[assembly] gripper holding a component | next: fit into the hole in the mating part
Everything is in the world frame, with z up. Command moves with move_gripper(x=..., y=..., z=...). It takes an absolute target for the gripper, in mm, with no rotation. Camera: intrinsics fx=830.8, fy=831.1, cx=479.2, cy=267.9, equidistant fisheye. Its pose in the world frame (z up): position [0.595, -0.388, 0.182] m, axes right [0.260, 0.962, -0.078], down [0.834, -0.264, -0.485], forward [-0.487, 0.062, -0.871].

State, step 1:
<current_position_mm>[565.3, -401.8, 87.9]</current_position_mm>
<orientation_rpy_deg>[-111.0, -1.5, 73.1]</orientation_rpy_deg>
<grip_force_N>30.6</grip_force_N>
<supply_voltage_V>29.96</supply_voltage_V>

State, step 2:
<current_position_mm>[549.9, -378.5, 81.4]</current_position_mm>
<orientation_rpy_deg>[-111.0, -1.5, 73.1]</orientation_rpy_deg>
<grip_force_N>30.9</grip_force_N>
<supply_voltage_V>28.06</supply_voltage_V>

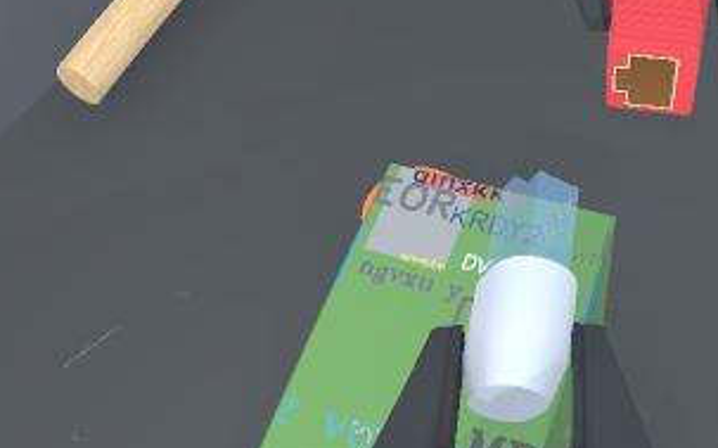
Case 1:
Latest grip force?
30.9 N
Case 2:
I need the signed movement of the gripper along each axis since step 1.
[-15.4, 23.3, -6.5]
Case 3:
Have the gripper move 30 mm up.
move_gripper(x=549.9, y=-378.5, z=111.4)
